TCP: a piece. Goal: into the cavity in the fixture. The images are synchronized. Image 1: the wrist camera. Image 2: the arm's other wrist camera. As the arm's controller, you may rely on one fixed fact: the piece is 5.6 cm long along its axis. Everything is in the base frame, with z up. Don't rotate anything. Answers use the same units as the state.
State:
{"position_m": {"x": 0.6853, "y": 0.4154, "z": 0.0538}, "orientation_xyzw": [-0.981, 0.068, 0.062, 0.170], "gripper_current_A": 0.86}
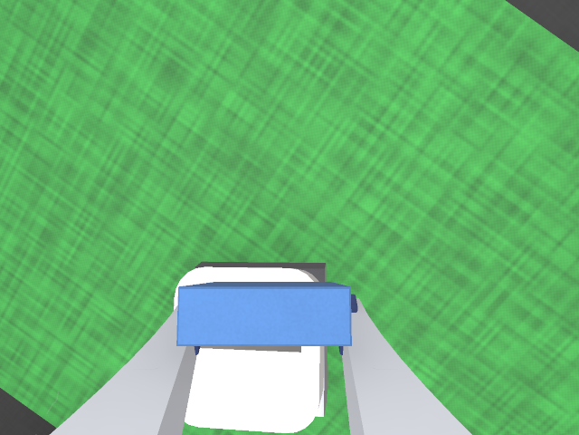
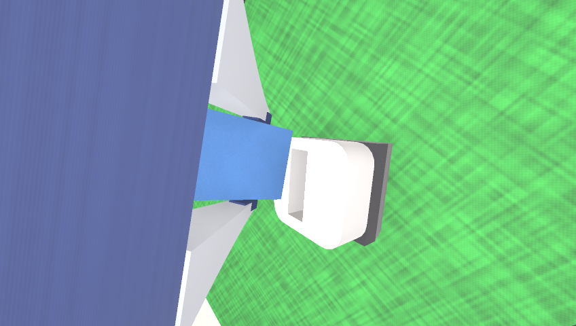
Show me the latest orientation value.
[-0.981, 0.068, 0.062, 0.170]
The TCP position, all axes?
{"x": 0.6853, "y": 0.4154, "z": 0.0538}
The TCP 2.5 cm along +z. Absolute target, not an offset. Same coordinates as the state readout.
{"x": 0.6853, "y": 0.4154, "z": 0.0788}
